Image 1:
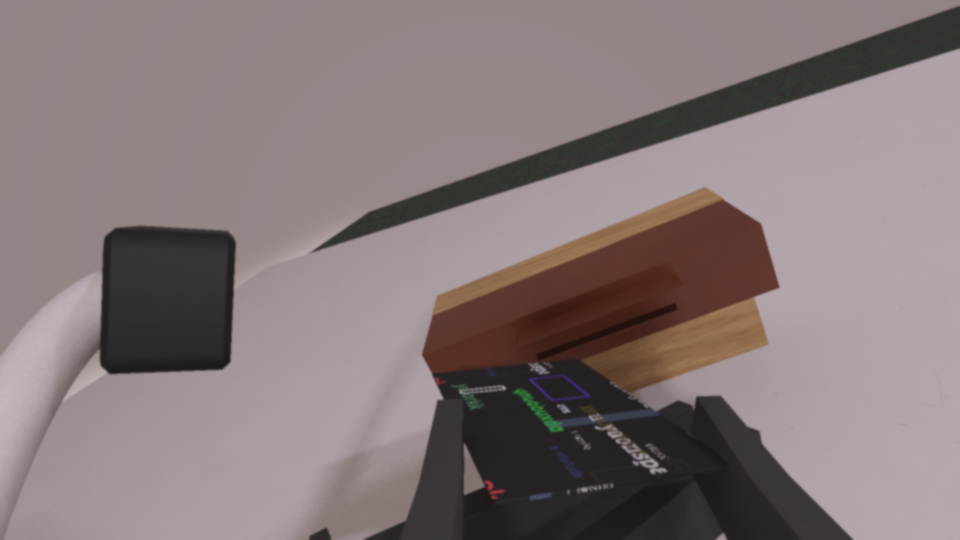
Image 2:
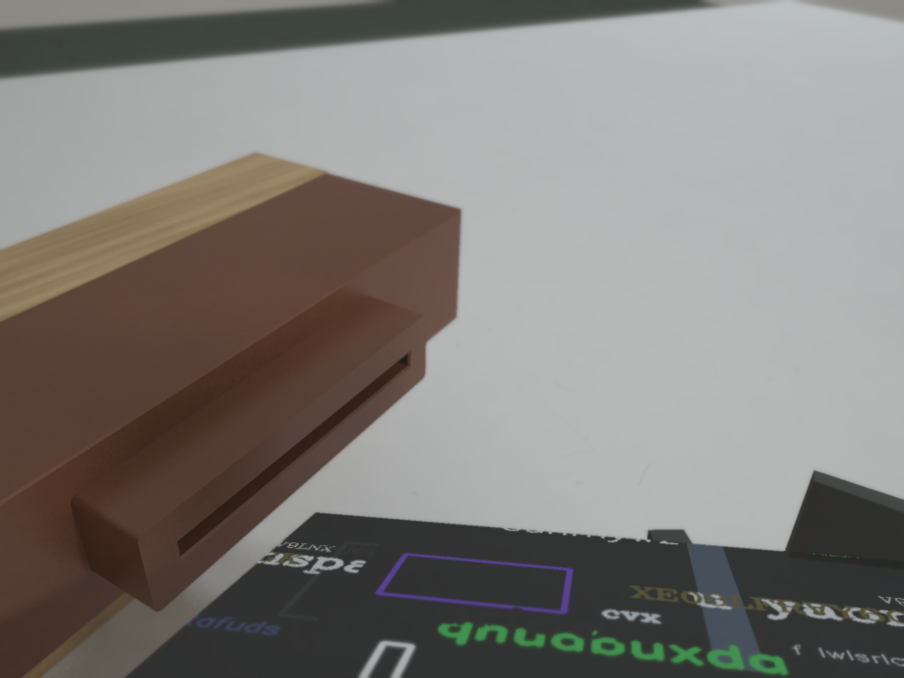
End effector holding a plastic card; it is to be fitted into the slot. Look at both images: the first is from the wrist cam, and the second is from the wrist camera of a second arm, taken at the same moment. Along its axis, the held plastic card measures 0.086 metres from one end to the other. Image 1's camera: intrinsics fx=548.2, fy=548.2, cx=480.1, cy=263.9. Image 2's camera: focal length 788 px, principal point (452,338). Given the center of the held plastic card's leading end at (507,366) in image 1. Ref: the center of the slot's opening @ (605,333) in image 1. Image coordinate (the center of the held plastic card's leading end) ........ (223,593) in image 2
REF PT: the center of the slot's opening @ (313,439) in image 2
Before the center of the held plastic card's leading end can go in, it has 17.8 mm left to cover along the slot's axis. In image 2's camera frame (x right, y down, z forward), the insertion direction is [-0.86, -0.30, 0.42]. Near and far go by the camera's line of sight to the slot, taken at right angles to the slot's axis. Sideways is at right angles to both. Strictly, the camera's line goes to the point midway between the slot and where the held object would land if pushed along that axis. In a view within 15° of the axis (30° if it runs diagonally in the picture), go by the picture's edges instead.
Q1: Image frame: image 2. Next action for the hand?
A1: Swing the plastic card's tail end 20.0° toward the bottom of the picture and 6.8° to the near side, pivoting on its tip. Twist it 23.9° counterclockwise, as seen from its tail end. Move the plastic card 22.7 mm toward the top of the picture and 30.3 mm to the far side. Then slide it straight in.
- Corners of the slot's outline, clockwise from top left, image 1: (535,355), (675,303), (677,310), (538,361)
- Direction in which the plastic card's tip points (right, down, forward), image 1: [-0.23, -0.10, 0.97]
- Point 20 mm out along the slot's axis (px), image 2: (416,486)
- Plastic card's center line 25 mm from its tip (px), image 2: (442,617)
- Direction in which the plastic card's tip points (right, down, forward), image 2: [-0.98, -0.03, 0.20]
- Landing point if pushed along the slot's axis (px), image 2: (115,529)
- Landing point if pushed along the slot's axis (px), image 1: (506,342)

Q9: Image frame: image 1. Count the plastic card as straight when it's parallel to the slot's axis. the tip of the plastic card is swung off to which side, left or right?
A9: left

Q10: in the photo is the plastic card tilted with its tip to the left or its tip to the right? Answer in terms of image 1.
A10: left
